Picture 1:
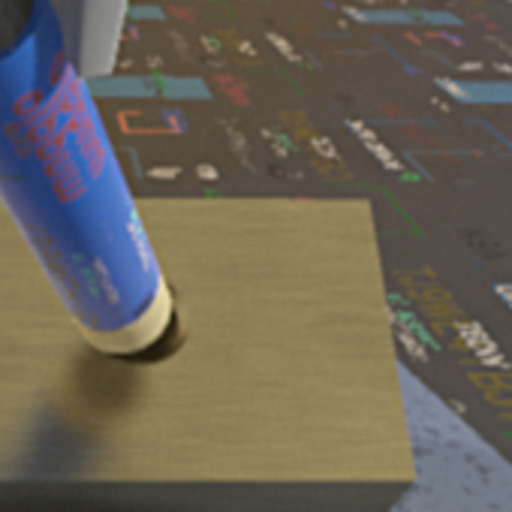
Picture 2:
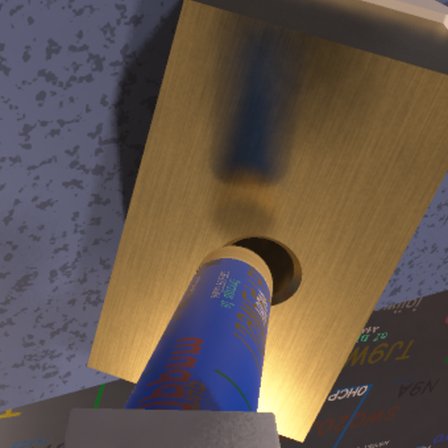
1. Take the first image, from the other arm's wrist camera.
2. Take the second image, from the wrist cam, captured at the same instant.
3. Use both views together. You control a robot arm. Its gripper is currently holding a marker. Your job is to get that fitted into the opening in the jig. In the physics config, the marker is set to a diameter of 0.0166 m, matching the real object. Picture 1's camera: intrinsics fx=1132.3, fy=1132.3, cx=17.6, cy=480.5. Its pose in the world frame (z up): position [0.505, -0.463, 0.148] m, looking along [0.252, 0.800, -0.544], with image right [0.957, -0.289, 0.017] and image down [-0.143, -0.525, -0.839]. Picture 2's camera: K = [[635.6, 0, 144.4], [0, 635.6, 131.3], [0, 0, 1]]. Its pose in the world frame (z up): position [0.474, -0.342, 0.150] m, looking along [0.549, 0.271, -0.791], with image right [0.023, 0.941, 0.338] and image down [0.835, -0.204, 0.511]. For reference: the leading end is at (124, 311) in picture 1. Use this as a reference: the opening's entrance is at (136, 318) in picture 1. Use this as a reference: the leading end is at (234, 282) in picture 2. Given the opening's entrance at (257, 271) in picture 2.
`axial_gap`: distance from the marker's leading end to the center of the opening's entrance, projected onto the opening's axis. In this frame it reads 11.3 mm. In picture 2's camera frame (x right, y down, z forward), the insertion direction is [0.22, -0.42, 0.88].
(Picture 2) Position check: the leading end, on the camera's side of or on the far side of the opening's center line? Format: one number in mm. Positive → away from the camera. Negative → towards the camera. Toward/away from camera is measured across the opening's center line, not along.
-5

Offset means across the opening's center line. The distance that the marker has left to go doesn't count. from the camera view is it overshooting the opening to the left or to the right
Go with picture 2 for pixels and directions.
to the left

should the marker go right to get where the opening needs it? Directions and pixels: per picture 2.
yes

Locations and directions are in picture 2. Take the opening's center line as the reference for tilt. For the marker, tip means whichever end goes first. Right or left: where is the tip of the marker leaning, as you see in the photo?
right

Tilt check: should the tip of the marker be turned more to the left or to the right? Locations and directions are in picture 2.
left

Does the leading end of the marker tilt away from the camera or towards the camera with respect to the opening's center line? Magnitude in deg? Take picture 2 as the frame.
20 deg away

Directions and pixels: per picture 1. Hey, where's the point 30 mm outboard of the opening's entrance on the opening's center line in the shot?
(159, 220)

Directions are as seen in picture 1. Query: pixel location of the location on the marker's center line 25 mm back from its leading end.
(91, 244)

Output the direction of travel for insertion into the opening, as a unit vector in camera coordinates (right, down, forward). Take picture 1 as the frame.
[-0.03, 0.40, 0.91]

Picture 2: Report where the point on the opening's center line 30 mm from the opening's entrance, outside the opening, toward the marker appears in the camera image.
(247, 366)

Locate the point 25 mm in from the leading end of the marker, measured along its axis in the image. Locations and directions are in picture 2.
(220, 325)

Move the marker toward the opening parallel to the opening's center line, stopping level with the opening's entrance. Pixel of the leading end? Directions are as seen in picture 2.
(238, 251)

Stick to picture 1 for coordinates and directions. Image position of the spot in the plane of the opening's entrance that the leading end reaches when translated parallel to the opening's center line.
(117, 344)
